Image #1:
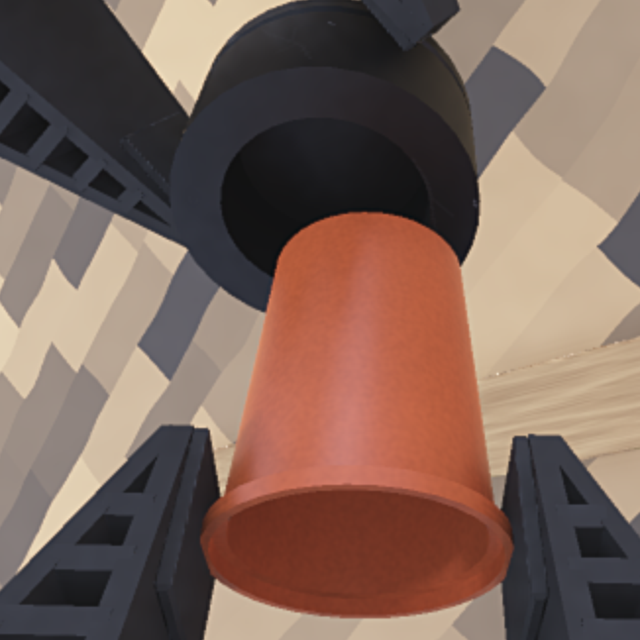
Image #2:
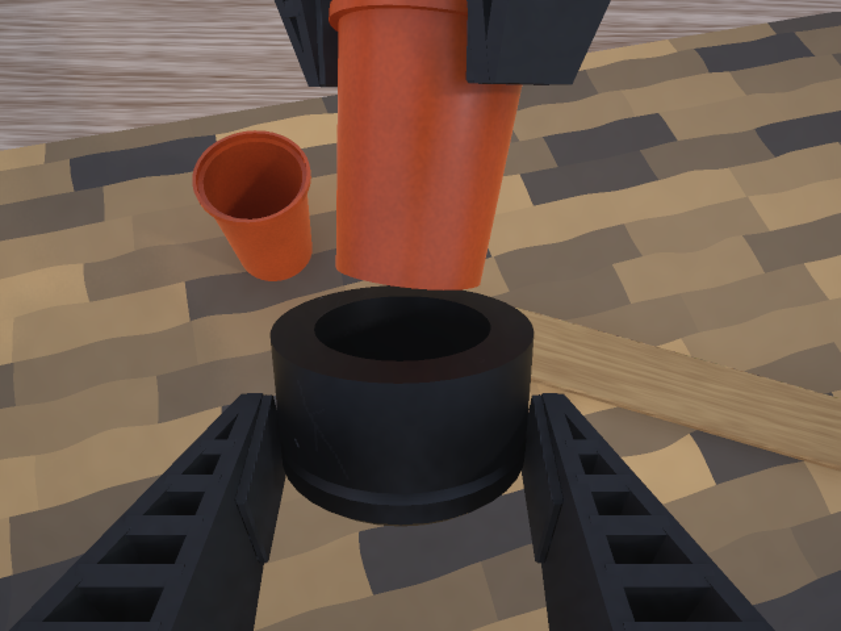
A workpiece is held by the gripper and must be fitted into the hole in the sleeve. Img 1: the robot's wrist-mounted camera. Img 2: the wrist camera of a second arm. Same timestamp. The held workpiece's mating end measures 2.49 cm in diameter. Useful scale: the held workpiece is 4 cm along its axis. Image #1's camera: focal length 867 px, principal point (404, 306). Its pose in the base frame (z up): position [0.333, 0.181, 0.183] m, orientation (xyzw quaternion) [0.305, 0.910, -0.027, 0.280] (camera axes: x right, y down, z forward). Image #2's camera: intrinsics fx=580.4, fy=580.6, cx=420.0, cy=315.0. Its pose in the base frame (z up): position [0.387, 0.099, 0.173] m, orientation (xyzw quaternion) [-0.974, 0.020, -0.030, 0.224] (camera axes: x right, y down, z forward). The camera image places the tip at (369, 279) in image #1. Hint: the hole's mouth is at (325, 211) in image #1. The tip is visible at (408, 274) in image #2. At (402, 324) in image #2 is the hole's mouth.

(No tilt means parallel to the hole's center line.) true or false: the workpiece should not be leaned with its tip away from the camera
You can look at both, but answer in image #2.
false

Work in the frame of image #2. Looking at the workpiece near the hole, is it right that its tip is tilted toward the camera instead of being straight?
Yes

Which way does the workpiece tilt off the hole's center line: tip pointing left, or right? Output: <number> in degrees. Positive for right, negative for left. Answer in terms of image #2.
-7

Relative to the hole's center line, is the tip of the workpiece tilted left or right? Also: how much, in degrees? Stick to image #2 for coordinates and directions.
left, 7°

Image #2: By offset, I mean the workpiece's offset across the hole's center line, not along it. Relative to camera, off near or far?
Far

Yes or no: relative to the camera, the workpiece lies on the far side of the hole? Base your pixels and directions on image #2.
Yes
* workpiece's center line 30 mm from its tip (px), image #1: (361, 477)
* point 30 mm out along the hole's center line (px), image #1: (304, 367)
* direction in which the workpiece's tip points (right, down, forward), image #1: [0.00, -0.76, 0.65]
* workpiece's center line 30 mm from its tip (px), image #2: (428, 90)
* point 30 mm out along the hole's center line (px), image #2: (400, 128)
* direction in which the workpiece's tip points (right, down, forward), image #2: [-0.11, 0.97, 0.23]
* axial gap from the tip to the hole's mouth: 5.7 mm
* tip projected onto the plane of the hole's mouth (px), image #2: (408, 305)
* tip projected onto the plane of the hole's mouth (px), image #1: (370, 254)

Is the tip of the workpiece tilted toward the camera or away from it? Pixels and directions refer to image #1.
toward

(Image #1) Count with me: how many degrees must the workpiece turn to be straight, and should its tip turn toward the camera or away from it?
9 degrees, away from the camera.

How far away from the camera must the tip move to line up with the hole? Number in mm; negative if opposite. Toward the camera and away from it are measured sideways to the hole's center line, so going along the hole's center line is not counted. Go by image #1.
-6.3

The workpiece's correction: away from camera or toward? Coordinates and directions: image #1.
Toward the camera.

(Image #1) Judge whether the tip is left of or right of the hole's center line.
right

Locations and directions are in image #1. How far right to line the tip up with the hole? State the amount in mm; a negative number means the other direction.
-6.7
